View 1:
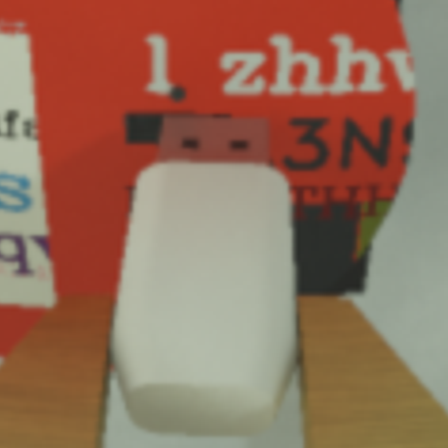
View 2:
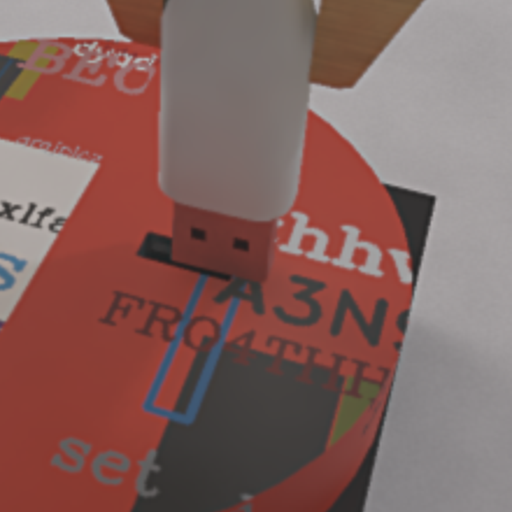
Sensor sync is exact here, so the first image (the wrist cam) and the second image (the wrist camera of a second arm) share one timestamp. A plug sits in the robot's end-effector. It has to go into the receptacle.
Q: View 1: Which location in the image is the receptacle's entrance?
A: [177, 129]
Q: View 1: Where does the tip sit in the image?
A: [216, 131]
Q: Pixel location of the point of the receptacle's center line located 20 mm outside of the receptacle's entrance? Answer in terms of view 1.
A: [171, 245]
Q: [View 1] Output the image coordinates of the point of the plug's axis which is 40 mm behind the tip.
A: [201, 403]
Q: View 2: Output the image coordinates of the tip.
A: [222, 261]
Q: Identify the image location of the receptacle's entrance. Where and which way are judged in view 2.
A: [187, 255]
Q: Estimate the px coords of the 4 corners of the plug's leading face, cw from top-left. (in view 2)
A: [182, 237], [274, 260], [265, 285], [170, 261]
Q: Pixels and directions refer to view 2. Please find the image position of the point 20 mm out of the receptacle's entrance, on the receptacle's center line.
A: [198, 130]
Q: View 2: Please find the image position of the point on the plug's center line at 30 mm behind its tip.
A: [237, 58]
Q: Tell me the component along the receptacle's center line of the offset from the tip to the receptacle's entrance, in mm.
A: 0.5 mm
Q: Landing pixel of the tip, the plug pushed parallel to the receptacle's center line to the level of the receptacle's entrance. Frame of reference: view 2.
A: [222, 264]
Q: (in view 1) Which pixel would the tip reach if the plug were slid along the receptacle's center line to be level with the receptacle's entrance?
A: [216, 128]
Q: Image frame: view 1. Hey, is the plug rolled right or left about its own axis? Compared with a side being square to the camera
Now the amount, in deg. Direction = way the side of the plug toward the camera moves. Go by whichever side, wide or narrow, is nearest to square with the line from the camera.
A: Left, 2°
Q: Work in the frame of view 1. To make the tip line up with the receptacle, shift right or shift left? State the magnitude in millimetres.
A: Left, 4.4 mm
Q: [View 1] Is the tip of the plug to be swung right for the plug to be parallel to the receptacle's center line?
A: No
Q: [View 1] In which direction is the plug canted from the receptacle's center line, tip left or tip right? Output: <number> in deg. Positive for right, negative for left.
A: 2
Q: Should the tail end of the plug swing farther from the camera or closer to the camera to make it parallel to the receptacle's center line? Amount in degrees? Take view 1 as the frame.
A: 0°
